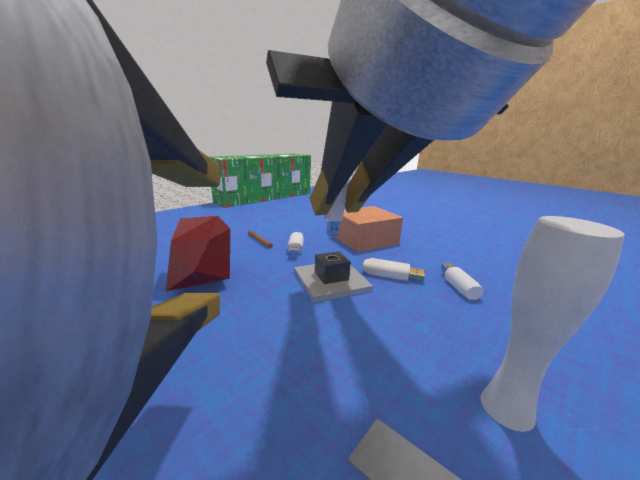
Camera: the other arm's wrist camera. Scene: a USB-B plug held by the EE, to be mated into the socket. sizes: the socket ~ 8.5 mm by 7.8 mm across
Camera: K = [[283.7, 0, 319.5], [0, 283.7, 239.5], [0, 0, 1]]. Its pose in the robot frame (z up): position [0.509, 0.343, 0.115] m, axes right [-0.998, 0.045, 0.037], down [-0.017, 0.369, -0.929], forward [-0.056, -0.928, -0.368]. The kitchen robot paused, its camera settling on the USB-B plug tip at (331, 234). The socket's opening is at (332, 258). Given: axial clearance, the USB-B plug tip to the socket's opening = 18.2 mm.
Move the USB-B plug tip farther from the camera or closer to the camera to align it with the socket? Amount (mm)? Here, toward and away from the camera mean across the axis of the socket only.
3.4 mm closer

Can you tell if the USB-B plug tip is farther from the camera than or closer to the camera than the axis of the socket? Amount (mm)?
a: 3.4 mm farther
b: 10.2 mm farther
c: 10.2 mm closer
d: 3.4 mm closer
a

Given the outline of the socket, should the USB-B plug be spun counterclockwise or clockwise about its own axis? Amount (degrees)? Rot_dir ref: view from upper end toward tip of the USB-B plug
Hard to tell from this view: somewhere between 18.0° clockwise and 27.0° counterclockwise. A closer look or another angle would help.

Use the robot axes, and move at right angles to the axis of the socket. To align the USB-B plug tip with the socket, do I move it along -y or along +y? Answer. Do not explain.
+y

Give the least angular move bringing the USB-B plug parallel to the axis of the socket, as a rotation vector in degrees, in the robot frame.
[-5, 5, 0]

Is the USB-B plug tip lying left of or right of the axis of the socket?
left

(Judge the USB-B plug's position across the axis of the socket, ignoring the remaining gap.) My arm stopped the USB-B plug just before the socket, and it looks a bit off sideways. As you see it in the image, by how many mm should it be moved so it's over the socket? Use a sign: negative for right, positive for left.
-2.1 mm

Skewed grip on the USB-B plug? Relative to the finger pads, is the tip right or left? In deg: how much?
6.1° left

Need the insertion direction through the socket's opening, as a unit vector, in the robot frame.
[0.00, 0.00, -1.00]

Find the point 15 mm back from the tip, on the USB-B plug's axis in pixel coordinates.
(333, 215)

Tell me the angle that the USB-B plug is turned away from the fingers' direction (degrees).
45.4

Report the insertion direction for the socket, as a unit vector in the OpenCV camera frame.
[-0.04, 0.93, 0.37]

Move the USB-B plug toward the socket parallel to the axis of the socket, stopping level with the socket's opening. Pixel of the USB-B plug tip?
(330, 256)
